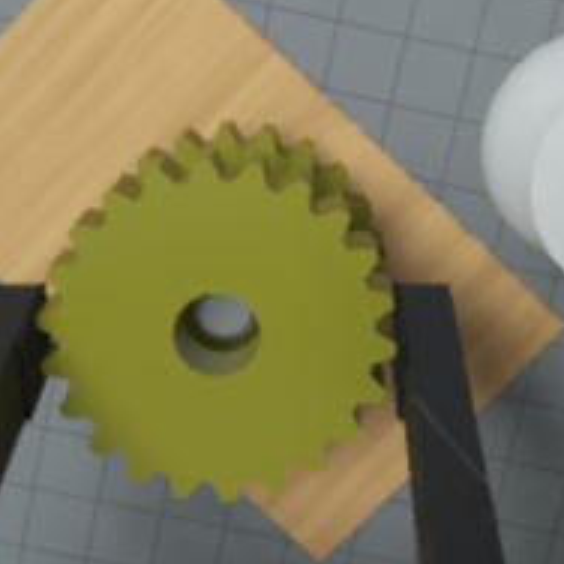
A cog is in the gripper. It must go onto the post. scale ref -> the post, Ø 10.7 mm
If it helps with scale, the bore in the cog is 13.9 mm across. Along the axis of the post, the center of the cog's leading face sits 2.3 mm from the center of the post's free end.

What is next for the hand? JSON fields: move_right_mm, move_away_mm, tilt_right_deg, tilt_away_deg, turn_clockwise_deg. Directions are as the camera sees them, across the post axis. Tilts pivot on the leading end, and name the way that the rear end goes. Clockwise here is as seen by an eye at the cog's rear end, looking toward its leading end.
{"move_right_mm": 0.5, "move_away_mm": 0.6, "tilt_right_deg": 0, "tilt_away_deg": 0, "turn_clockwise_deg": 0}
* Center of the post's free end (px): (226, 311)
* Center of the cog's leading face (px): (222, 312)
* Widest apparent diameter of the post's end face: 48 px
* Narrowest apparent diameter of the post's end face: 45 px
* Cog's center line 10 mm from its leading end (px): (216, 334)
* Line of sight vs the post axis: 20°
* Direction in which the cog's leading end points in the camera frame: [0.00, -0.17, 0.99]
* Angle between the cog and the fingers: 13°
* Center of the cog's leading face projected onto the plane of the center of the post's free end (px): (223, 308)
